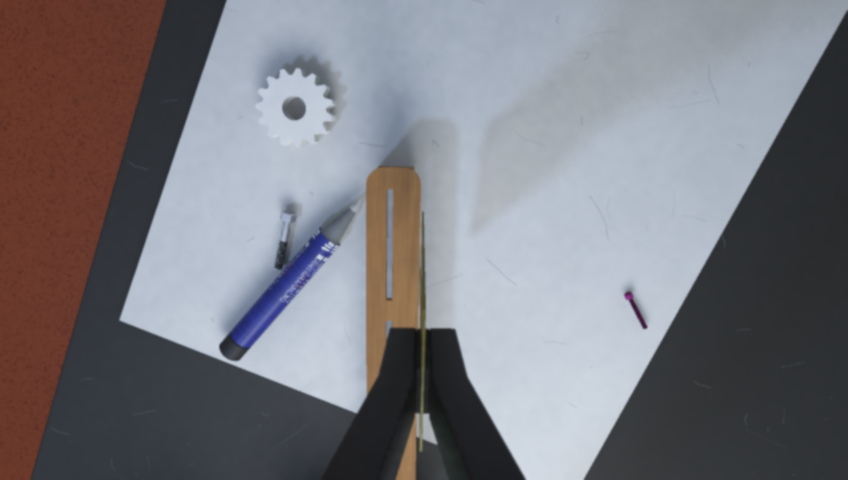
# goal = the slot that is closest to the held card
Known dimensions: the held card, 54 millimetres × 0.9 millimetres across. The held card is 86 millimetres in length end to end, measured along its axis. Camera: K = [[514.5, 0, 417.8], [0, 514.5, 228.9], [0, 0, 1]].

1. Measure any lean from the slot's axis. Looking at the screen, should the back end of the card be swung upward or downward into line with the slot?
upward
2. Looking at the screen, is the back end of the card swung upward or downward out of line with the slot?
downward
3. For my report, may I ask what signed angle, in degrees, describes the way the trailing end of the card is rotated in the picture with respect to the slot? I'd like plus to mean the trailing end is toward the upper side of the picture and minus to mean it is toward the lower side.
-10°
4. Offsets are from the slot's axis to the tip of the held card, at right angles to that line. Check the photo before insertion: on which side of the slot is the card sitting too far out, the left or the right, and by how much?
The right, 16 mm
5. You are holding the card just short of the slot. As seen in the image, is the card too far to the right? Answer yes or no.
Yes
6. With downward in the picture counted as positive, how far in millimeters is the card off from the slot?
+6 mm
